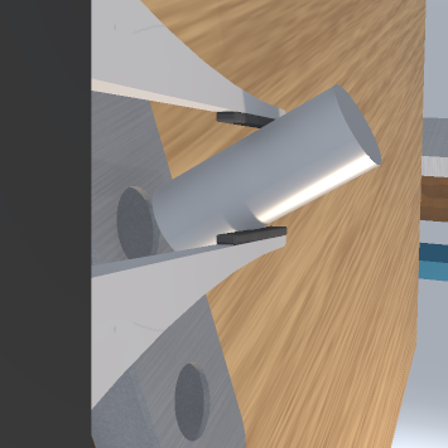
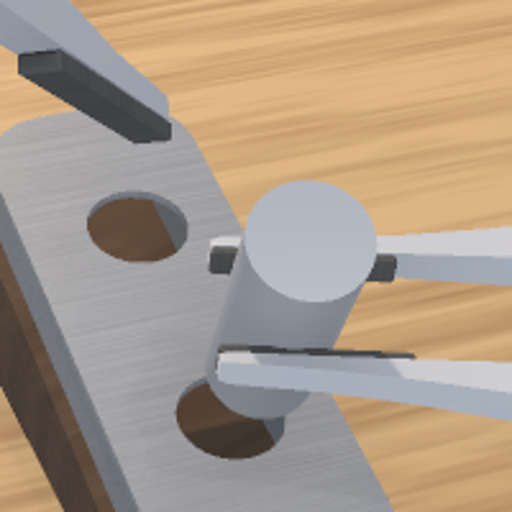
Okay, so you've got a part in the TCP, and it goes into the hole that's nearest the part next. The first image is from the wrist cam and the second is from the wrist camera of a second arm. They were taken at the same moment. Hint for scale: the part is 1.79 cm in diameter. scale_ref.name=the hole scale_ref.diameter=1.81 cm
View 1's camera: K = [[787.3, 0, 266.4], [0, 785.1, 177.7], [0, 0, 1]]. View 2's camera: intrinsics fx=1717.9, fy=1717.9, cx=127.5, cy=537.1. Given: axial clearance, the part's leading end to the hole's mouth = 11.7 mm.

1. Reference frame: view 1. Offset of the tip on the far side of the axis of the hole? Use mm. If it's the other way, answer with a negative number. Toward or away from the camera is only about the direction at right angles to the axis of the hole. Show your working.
View 1: tip at [179, 223], hole at [139, 226]
View 2: tip at [260, 365], hole at [230, 415]
Let g be the gap along the axis, d the offset away from view 1's camera, and s the offset downward in view 1
s ≈ 0.6 mm
In view 1 it looks 8.4 mm out along the axis: 0.86 g + 0.51 d = 8.4
In view 2 it looks 3.1 mm across the axis (right is positive): -0.98 d - 0.19 s = 3.1
Solving: g = 11.7 mm, d = -3.3 mm
=> -3.3

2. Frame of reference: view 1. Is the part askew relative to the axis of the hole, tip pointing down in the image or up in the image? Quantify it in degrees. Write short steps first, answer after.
Tip at [179, 223]
30 mm back along its center line: [297, 158]
If it were straight, that would be at [312, 206]
The difference has a component of 49.6 px up in the image
At about 4.99 px/mm, that's 49.6 / 4.99 = 9.9 mm
Its back end leans asin(9.9 / 30) = 19° that way, so its tip points down in the image
=> 19° down
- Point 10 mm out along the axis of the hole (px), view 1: [178, 220]
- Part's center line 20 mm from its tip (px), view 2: [281, 314]
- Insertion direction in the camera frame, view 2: [-0.08, 0.58, 0.81]
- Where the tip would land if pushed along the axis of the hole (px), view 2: [250, 413]
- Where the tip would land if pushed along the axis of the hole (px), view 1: [131, 230]
